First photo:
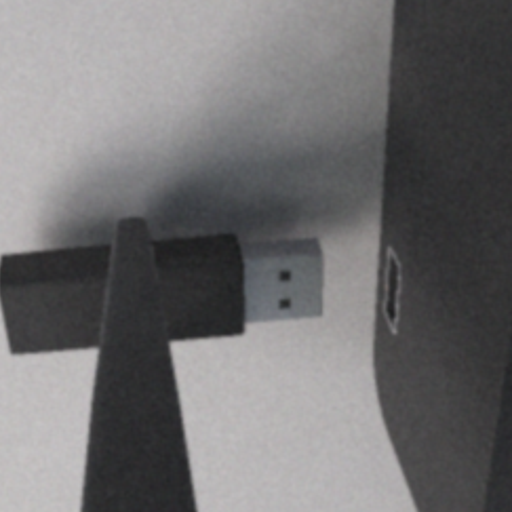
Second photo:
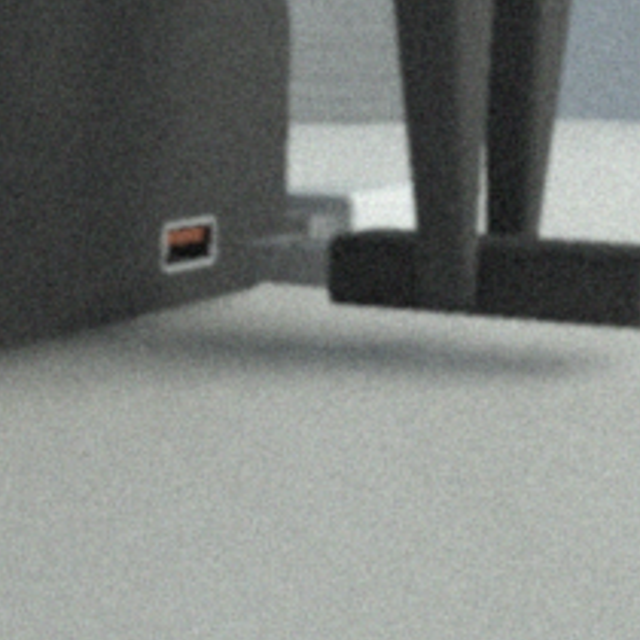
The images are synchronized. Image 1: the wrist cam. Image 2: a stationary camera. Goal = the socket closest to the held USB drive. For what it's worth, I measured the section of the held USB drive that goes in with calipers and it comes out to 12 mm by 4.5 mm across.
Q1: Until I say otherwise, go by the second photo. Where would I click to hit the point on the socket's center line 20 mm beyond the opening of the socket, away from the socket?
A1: x=339, y=254
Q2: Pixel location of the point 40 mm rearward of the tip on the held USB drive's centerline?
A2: x=587, y=282
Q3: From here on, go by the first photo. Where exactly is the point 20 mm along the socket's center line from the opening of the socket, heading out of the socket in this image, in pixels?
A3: x=261, y=302
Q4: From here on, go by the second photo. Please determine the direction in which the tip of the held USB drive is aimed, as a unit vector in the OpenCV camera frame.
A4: [-0.91, -0.06, 0.41]
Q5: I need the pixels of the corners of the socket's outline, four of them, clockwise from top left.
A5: x=165, y=228, x=212, y=220, x=211, y=258, x=164, y=267
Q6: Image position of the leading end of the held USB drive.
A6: x=258, y=257
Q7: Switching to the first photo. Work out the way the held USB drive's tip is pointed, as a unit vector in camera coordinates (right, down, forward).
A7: [1.00, -0.09, -0.02]
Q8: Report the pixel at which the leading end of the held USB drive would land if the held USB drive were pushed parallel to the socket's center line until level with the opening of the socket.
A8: x=392, y=270
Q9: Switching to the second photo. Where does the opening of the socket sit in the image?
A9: x=189, y=243
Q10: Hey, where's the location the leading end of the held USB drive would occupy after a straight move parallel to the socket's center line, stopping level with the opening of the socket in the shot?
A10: x=176, y=251
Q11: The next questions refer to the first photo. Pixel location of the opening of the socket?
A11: x=392, y=290
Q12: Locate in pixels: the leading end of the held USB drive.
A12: x=319, y=277
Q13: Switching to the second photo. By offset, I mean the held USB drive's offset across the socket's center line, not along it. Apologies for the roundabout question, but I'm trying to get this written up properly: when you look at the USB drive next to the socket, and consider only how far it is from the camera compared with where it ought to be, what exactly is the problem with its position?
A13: It's too close to the camera
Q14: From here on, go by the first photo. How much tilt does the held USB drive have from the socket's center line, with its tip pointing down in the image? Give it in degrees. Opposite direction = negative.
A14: 0
